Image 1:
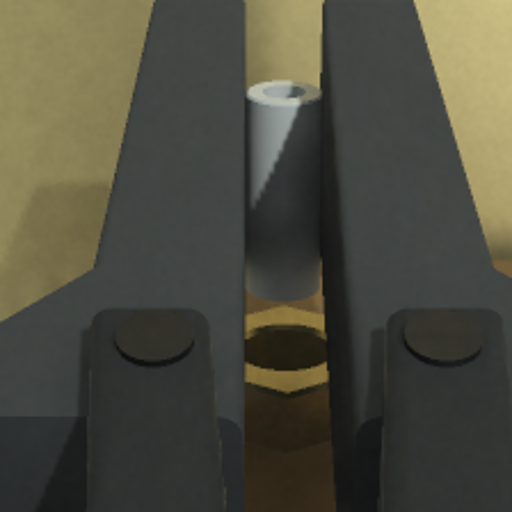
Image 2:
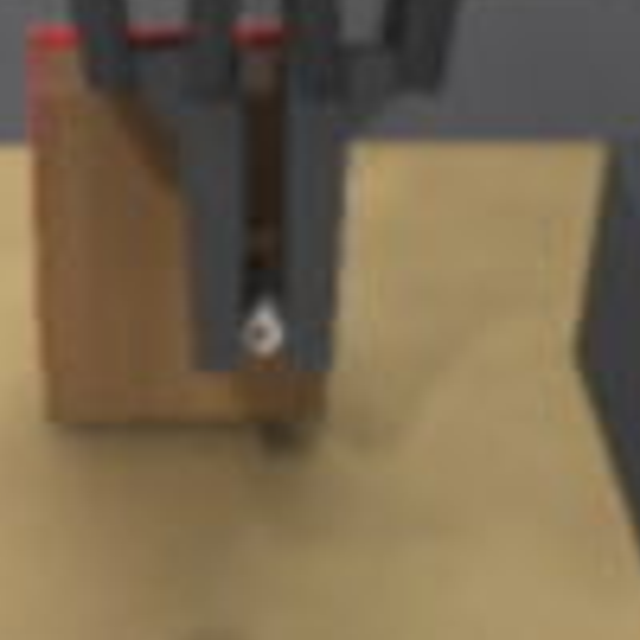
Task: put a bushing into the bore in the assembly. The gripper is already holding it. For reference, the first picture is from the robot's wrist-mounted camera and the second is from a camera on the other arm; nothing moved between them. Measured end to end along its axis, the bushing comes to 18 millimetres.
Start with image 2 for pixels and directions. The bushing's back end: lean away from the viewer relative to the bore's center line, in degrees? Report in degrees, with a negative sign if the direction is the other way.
0
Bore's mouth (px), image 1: (285, 346)
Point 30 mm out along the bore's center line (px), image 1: (286, 21)
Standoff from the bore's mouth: 6.4 mm
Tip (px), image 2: (255, 288)
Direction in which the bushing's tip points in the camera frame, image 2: [0.01, -0.44, 0.90]
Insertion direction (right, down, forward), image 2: [0.00, -0.44, 0.90]
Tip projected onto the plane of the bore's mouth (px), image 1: (282, 350)

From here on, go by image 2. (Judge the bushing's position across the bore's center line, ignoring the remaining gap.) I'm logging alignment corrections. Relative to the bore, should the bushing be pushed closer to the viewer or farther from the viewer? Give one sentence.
It should be pushed farther from the viewer.
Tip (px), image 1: (282, 285)

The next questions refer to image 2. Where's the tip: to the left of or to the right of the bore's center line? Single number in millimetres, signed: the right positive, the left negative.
0.4
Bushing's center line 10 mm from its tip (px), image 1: (283, 178)
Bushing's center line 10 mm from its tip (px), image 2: (258, 313)
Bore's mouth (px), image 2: (251, 276)
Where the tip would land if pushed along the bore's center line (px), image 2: (252, 272)

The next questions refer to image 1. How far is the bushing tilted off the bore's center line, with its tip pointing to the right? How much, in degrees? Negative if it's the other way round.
0
